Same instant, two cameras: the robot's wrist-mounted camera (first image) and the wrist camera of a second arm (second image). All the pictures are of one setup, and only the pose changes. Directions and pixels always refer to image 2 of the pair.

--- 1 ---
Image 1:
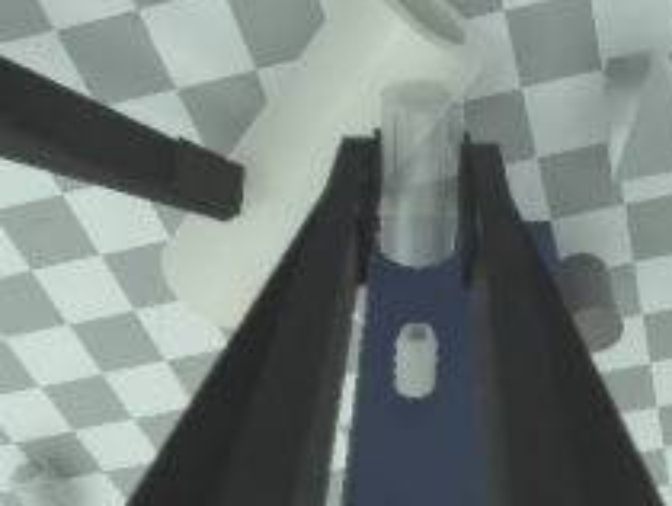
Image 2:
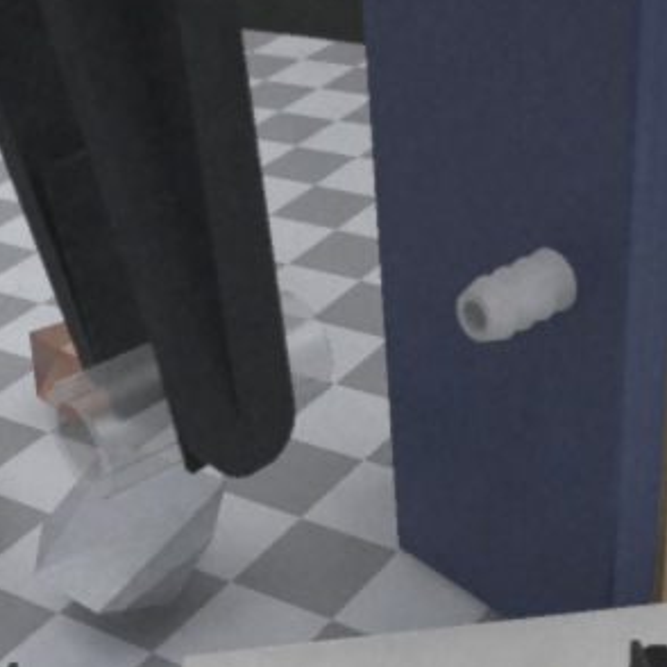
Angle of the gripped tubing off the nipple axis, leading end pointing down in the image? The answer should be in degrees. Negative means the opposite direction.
0.0
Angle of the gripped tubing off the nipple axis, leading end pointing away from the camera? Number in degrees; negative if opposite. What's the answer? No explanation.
0.0
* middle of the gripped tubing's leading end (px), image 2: (298, 342)
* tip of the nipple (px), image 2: (474, 316)
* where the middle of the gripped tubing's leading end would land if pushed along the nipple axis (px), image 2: (476, 261)

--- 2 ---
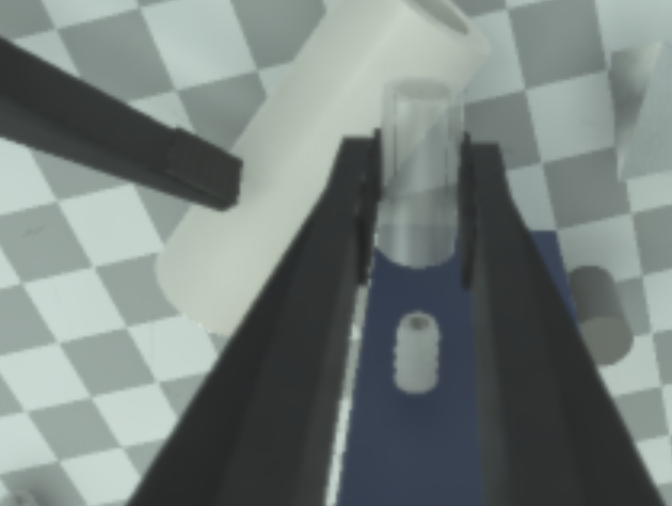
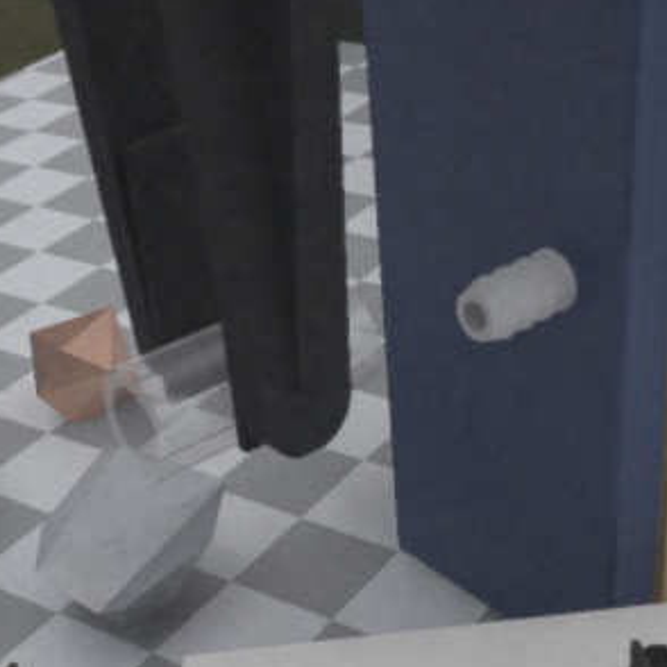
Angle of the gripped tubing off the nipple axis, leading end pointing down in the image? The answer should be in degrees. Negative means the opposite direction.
0.2
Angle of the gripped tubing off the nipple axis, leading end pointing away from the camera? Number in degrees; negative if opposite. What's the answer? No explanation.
0.0
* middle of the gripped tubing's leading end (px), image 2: (346, 330)
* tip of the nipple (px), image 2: (474, 316)
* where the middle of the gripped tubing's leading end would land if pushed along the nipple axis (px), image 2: (477, 270)
